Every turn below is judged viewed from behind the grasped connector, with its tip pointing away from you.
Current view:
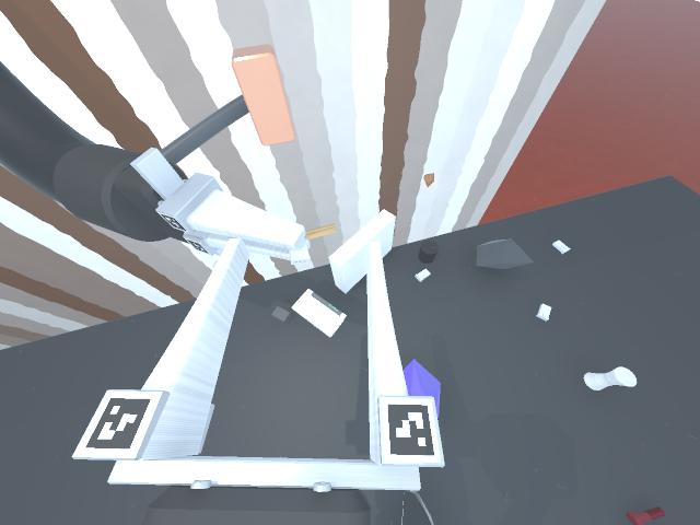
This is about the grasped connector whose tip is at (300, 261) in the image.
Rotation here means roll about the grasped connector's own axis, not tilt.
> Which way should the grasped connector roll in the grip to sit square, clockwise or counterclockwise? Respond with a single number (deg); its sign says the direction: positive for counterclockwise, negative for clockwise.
-18

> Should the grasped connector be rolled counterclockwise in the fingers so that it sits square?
No

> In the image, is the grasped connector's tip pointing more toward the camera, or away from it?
Toward
